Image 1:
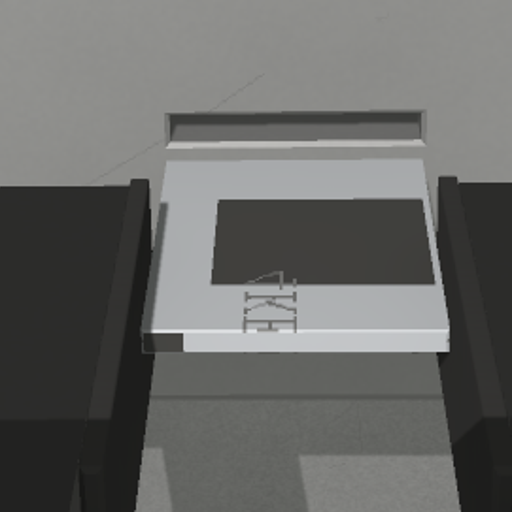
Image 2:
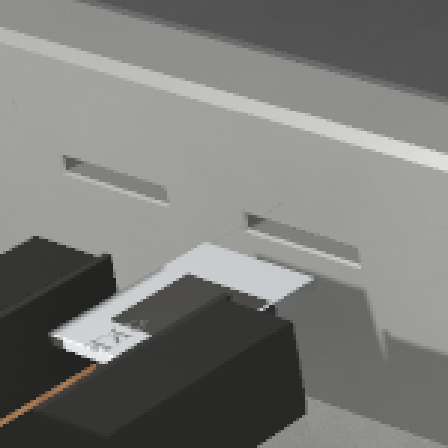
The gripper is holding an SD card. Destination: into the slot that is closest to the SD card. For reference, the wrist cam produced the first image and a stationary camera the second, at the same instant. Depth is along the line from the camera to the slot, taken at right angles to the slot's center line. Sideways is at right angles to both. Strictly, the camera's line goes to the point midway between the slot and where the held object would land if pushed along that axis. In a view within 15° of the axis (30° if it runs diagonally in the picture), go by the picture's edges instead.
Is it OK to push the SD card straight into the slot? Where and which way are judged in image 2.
Yes. It's lined up and straight, so guide it straight in.
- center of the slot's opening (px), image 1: [295, 129]
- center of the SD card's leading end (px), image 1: [294, 169]
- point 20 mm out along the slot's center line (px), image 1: [296, 220]
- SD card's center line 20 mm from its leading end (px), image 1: [294, 269]
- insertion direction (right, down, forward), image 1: [0.06, -0.38, 0.92]
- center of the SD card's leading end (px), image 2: [261, 264]
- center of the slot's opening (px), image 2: [300, 239]
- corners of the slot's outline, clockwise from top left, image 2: [243, 214], [356, 249], [359, 265], [246, 229]
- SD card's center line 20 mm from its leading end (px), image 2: [164, 322]
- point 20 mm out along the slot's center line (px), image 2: [207, 295]
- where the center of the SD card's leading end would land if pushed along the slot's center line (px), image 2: [300, 241]
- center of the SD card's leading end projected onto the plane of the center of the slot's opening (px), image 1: [293, 132]
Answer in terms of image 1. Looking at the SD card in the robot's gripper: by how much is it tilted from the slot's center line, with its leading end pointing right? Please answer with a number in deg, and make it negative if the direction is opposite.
0
